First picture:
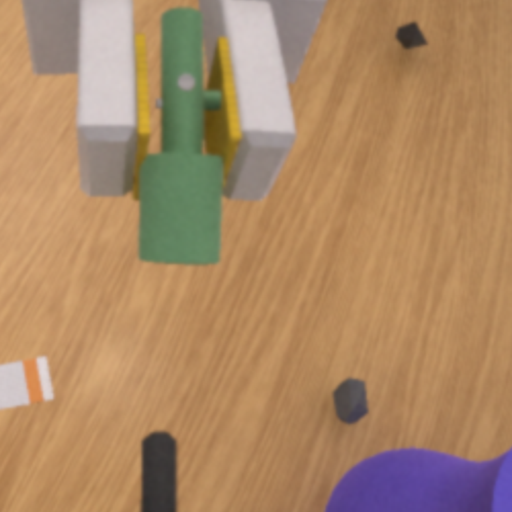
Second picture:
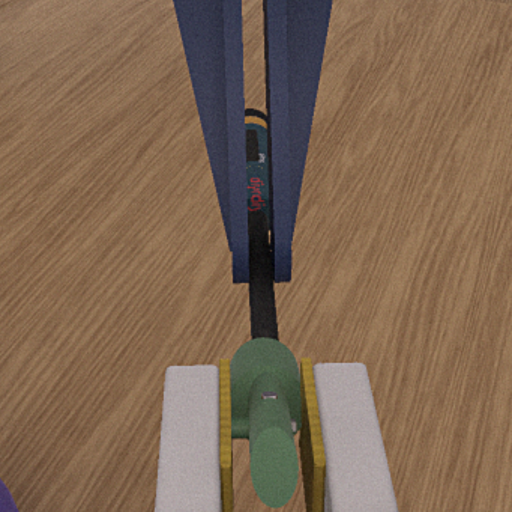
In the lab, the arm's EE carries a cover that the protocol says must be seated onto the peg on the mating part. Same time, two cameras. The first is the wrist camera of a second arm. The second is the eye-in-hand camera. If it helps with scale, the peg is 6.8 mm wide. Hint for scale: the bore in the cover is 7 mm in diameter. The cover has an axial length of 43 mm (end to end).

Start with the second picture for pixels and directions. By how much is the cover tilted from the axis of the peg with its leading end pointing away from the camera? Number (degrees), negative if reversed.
+29
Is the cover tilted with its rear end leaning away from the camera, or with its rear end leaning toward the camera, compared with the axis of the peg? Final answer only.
Toward
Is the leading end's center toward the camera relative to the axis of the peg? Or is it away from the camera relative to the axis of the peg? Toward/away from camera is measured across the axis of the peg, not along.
Toward
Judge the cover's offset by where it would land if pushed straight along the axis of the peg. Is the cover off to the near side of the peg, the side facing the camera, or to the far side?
near
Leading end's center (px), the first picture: (178, 261)
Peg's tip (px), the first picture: (159, 432)
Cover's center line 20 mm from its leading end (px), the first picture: (181, 144)
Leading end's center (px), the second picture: (263, 372)
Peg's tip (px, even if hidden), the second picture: (265, 345)
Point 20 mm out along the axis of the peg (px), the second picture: (270, 414)
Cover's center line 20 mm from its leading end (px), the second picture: (268, 410)
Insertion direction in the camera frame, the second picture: [0.01, -0.43, 0.90]
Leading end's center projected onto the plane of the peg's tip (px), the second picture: (257, 283)
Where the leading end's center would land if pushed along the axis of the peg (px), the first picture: (182, 415)
